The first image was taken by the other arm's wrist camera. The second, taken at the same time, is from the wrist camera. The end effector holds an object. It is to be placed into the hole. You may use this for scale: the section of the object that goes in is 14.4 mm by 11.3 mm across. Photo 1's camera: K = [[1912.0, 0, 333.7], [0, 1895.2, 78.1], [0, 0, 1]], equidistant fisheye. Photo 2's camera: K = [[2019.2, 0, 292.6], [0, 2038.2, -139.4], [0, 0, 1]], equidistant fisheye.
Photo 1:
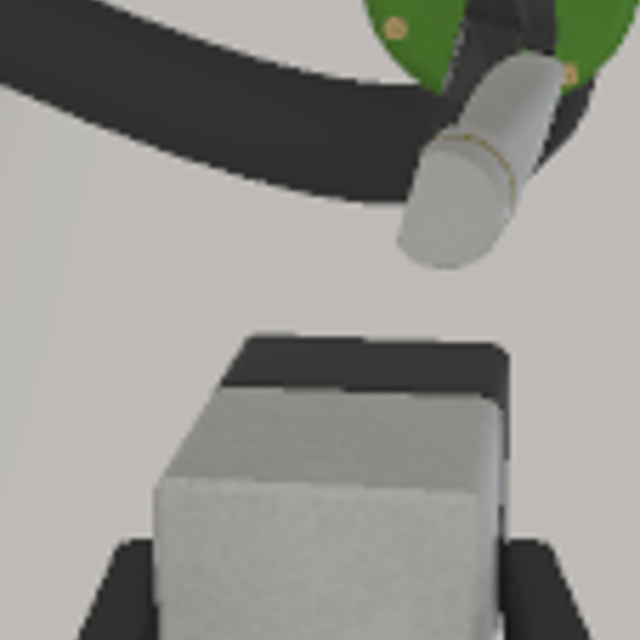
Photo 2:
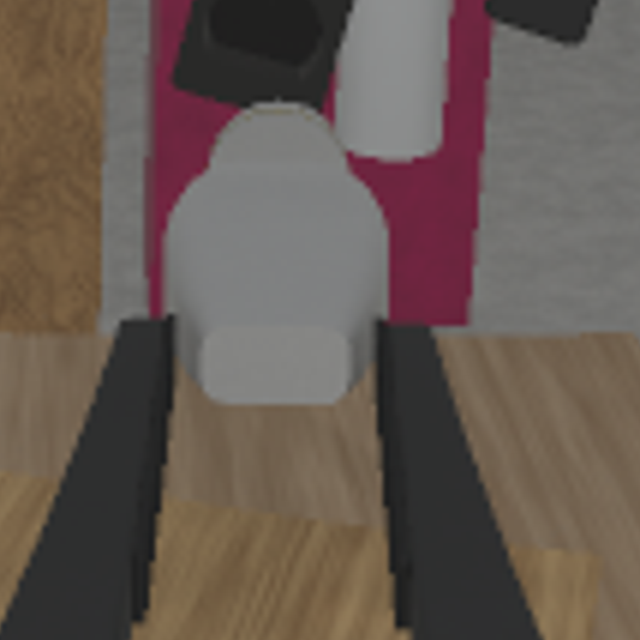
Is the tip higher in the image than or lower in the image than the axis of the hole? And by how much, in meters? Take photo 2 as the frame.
lower, 0.002 m
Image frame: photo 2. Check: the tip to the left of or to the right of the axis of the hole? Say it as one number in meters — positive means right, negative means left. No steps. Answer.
0.004
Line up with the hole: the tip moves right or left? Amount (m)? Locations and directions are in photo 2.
left, 0.004 m
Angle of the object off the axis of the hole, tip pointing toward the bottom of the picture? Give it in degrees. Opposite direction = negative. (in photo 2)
6
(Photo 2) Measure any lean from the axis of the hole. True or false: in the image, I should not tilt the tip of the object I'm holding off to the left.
True
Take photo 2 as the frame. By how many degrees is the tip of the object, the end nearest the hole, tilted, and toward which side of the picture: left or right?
2° to the left
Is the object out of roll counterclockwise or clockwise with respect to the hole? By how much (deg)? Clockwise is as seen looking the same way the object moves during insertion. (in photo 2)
counterclockwise, 15°
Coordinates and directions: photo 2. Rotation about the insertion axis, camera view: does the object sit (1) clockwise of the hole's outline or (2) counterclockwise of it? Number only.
2
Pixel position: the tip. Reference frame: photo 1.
(441, 210)
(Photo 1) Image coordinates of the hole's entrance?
(374, 464)
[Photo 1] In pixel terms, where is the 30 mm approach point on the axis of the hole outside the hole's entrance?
(410, 352)
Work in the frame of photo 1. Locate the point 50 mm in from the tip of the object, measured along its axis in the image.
(507, 128)
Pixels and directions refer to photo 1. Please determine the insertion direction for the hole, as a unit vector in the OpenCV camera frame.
[-0.14, 0.17, -0.98]
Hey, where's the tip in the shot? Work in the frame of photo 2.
(278, 169)
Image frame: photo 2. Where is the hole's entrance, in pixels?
(263, 35)
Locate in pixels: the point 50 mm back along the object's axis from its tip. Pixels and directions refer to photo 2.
(276, 258)
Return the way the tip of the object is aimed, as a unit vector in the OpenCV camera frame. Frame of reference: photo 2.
[0.00, 0.01, 1.00]
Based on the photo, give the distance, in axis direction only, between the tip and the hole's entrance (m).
0.069 m
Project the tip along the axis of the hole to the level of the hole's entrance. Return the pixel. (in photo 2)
(294, 47)
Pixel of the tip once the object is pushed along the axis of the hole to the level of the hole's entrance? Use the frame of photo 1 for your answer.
(370, 411)
